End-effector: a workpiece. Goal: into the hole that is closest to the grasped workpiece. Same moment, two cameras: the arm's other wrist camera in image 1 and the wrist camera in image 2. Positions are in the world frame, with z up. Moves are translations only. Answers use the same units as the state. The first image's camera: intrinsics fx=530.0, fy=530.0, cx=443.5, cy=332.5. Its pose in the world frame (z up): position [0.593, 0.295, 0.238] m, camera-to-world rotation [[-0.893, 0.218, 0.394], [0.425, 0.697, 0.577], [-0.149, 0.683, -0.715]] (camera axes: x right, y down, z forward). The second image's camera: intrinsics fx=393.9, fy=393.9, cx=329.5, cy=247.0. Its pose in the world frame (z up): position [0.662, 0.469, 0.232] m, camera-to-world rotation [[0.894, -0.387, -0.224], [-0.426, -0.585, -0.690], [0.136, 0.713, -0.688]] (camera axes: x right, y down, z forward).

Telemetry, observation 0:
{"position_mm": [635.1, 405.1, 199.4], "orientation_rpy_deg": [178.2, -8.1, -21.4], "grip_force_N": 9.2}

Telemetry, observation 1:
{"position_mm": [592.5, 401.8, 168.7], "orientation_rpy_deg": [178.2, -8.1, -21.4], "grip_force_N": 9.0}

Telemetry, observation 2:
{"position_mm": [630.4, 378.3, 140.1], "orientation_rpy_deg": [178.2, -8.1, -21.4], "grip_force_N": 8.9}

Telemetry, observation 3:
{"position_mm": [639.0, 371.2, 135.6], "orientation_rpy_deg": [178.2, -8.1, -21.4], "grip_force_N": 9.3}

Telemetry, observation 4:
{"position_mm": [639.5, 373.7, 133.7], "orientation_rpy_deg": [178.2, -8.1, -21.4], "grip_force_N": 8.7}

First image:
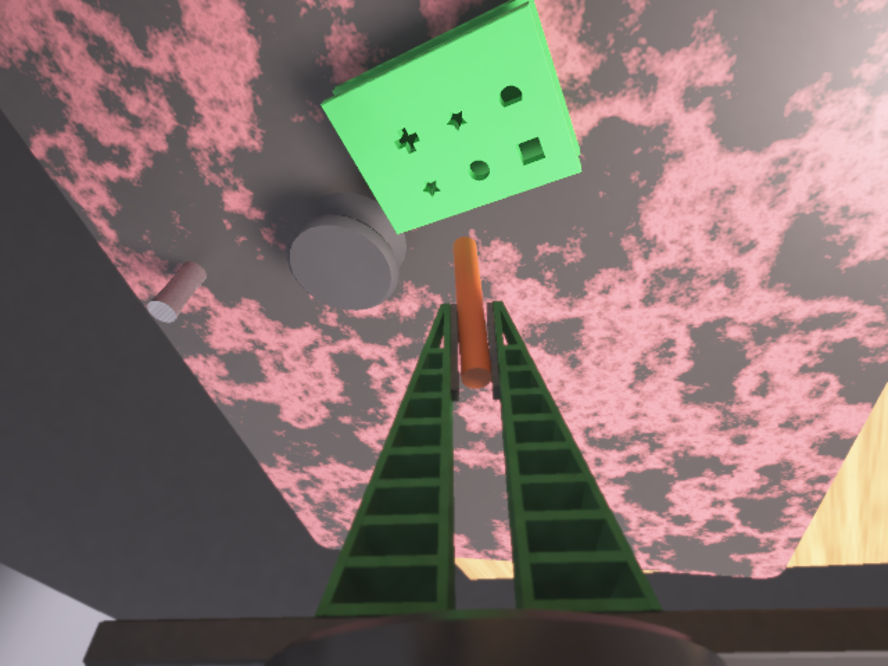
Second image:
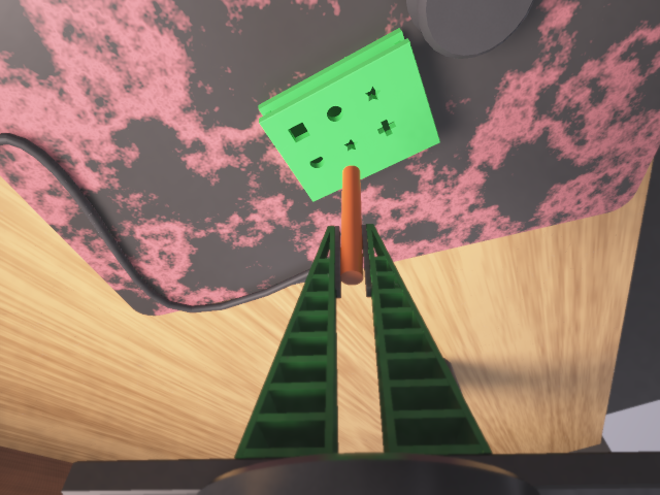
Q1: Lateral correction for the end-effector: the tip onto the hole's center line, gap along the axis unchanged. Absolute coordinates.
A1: [640.0, 373.2, 133.7]
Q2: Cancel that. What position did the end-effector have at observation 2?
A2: [630.4, 378.3, 140.1]
